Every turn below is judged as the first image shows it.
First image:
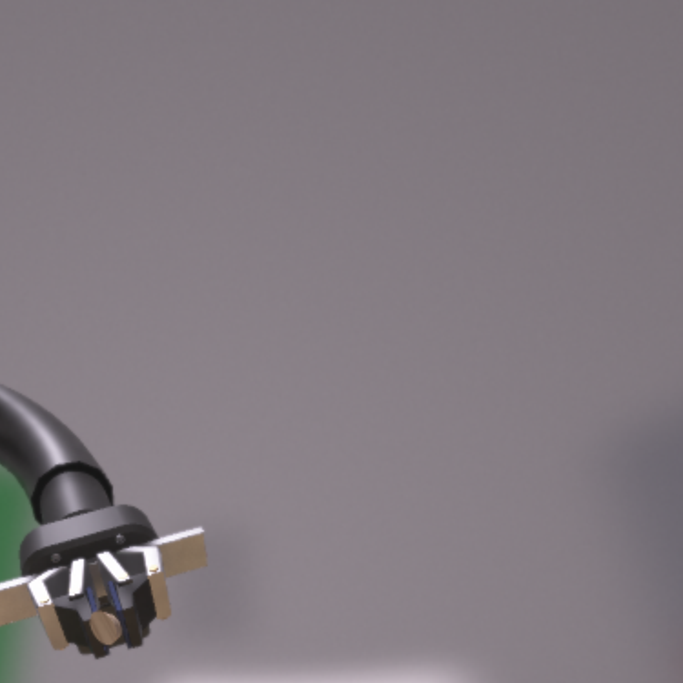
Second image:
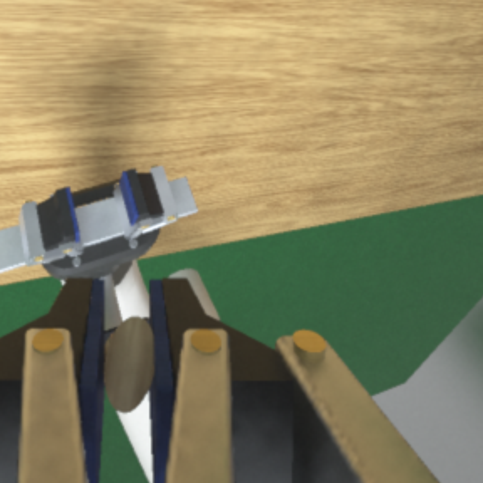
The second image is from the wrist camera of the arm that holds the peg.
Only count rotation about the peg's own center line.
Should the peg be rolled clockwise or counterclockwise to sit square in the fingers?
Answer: Clockwise

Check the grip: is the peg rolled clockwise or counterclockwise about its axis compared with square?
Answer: Counterclockwise
